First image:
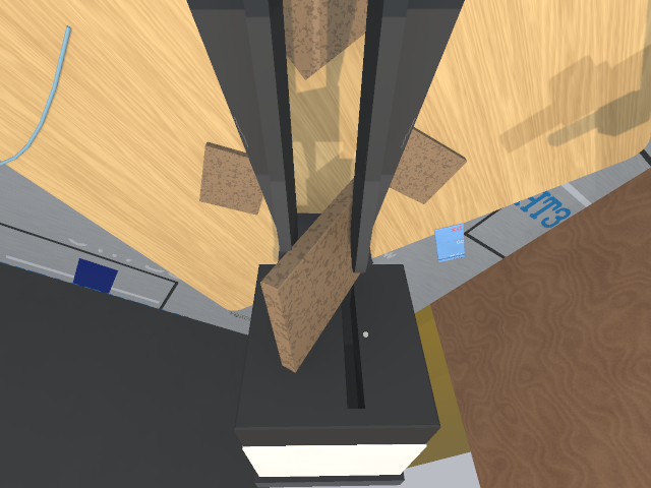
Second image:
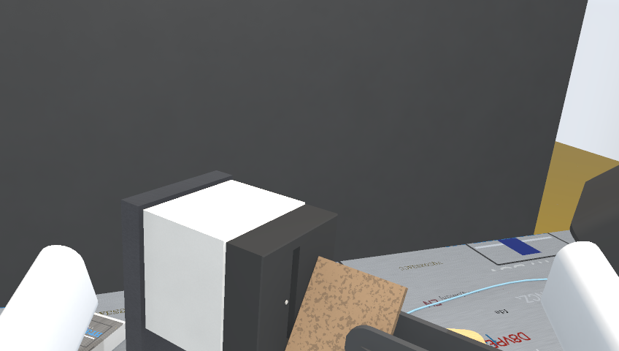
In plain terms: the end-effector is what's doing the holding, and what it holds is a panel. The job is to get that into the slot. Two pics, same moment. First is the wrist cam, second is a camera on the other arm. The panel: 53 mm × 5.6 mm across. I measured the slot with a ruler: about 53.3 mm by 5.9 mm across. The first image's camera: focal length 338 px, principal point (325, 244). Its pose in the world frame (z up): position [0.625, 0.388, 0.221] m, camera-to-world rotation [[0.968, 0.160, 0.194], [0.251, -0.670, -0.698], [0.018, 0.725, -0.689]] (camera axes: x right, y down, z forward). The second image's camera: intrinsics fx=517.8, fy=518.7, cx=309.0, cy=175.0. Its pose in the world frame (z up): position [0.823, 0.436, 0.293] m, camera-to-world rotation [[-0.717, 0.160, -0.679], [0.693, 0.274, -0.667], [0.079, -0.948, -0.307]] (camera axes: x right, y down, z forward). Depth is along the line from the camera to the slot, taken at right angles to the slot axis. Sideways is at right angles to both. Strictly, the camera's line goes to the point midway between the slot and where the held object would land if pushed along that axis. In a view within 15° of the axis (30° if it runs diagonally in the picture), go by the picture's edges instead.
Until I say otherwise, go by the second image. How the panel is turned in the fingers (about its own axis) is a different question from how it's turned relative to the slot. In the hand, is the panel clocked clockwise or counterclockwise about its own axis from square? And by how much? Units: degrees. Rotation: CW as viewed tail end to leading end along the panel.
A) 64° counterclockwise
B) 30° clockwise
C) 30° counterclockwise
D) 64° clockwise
B
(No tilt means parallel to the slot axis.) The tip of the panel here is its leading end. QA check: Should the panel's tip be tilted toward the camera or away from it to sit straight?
The tip should be tilted 3° away from the camera.
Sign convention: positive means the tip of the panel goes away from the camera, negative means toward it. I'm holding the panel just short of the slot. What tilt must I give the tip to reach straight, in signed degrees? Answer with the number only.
3
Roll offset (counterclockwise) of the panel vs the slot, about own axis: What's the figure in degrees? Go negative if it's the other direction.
-31
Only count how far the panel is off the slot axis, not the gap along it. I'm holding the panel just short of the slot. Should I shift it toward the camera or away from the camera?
I should shift it toward the camera.
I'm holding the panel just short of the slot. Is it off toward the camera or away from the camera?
It's off away from the camera.
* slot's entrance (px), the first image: (350, 334)
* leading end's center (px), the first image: (326, 313)
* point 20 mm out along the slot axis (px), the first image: (355, 305)
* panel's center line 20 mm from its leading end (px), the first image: (325, 281)
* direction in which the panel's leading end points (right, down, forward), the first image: [0.03, 0.71, 0.71]
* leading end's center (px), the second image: (302, 306)
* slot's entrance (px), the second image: (292, 297)
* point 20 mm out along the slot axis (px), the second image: (327, 311)
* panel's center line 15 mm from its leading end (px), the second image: (328, 316)
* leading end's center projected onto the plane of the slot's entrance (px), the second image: (301, 305)
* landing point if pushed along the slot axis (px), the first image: (326, 314)
